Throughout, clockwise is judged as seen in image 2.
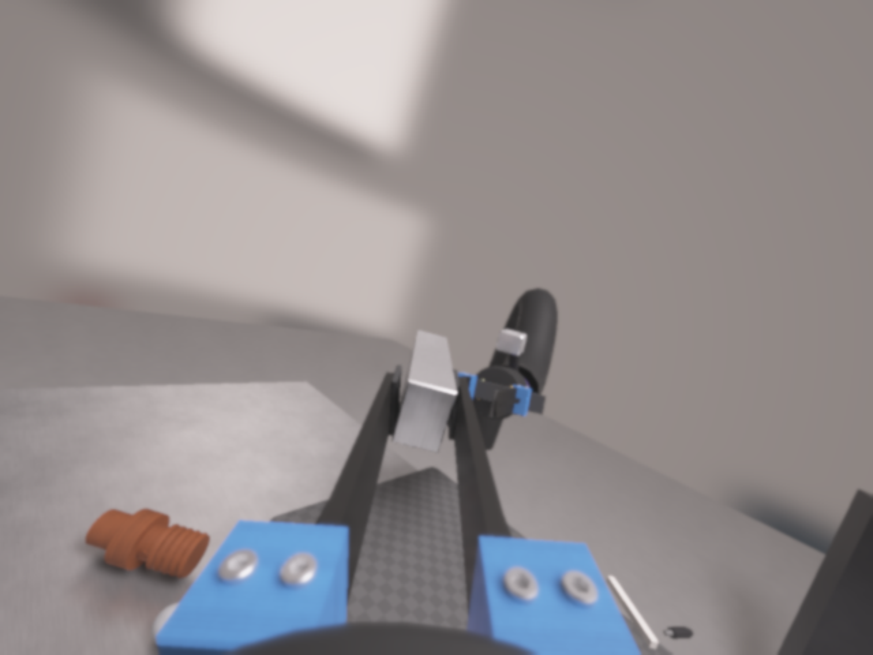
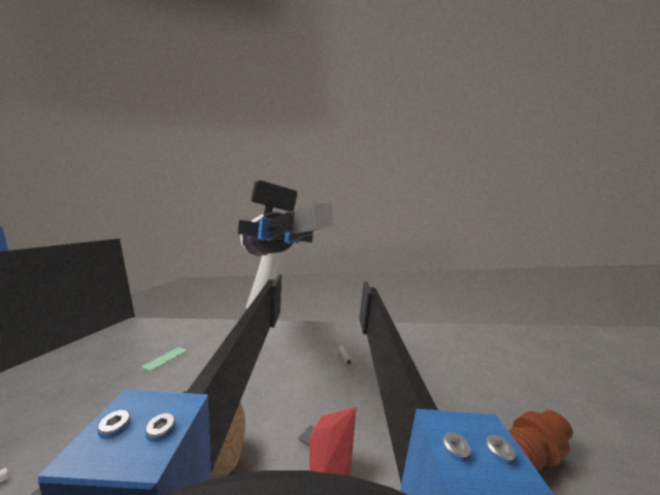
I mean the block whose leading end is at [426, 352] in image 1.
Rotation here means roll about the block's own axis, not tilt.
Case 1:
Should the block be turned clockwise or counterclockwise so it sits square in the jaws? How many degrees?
11 degrees clockwise
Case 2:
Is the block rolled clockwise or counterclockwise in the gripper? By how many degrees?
11 degrees counterclockwise
